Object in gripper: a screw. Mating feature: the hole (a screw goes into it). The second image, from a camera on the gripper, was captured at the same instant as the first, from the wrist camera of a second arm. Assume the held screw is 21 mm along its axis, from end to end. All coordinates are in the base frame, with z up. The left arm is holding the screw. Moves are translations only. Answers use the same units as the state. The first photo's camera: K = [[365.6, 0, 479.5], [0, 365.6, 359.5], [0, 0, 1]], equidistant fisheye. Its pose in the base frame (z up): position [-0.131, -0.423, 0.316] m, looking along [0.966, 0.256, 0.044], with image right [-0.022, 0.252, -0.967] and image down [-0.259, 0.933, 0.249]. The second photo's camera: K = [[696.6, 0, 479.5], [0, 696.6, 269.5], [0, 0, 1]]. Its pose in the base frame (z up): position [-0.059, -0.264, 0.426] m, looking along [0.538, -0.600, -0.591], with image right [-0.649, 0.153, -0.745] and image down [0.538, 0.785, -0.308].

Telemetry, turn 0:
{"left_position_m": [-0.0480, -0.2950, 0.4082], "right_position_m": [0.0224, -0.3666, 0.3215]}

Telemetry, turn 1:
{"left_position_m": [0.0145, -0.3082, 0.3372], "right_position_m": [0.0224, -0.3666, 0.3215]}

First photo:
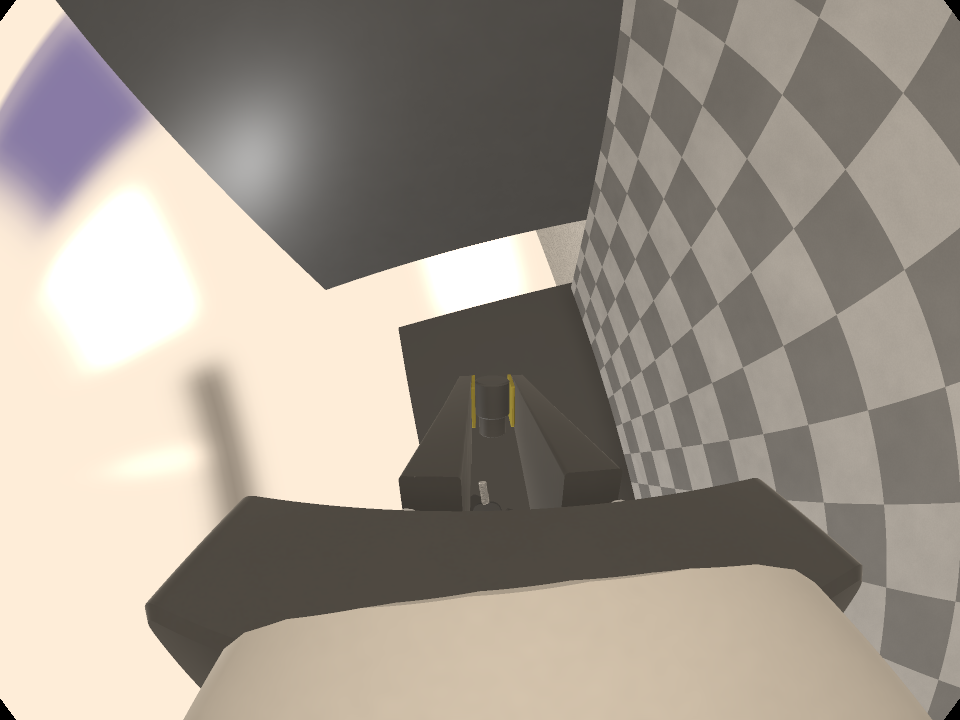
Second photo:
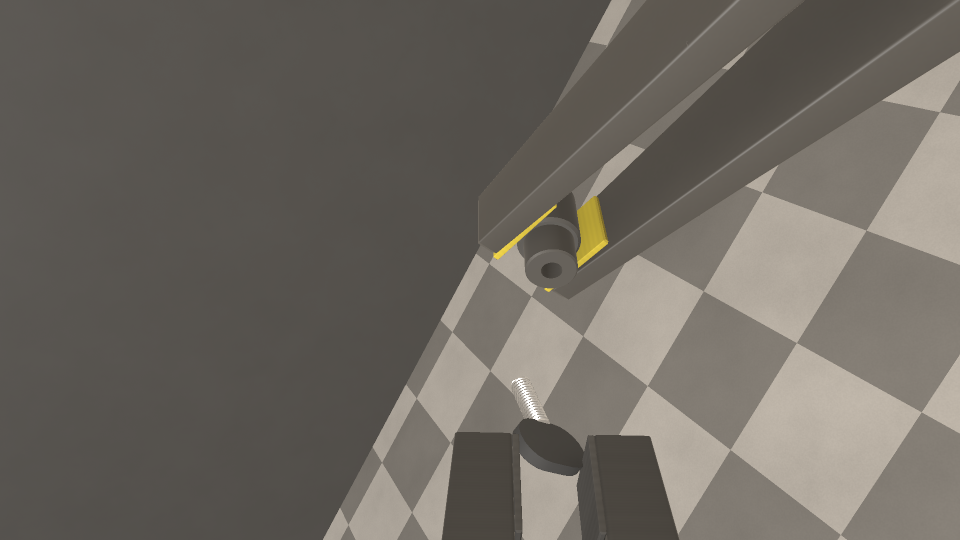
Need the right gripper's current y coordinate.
-0.3666

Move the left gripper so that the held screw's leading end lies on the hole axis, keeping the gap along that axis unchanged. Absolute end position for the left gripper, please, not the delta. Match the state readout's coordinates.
[0.0082, -0.3072, 0.3324]

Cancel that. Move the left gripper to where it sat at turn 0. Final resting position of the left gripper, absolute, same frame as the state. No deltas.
[-0.0480, -0.2950, 0.4082]
